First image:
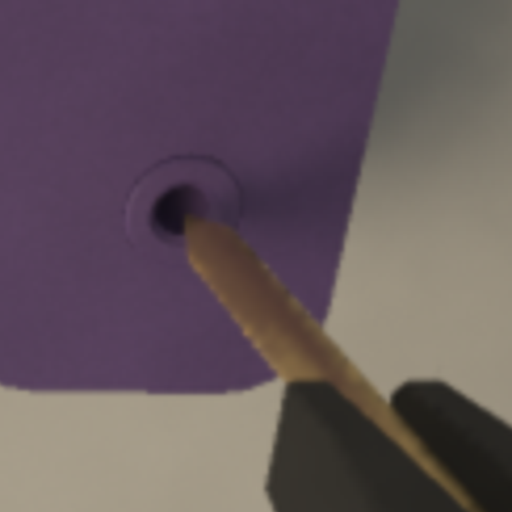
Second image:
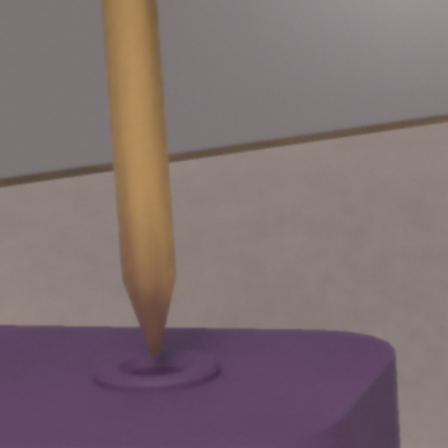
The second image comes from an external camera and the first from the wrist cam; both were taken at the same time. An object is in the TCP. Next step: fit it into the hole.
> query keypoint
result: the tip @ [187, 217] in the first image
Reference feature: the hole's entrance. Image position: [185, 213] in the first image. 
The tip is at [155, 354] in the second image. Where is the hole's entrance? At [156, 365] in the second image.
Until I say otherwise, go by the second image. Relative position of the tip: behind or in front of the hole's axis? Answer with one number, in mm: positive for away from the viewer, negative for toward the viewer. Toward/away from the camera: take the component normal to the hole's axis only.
-0.1

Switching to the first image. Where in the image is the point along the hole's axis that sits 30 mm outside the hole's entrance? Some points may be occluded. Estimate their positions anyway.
[297, 347]

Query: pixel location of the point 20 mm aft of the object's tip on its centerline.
[258, 301]

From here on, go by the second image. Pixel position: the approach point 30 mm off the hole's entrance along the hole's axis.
[135, 70]

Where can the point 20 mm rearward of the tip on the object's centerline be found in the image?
[140, 159]

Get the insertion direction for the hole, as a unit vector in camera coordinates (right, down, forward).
[0.02, 0.96, 0.27]

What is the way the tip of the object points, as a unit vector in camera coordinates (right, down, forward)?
[0.02, 0.96, 0.27]

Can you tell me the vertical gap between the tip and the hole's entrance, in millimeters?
1.1

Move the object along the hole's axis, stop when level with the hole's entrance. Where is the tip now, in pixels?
[155, 365]

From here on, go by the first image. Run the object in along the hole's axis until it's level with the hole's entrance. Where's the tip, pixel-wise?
[184, 213]
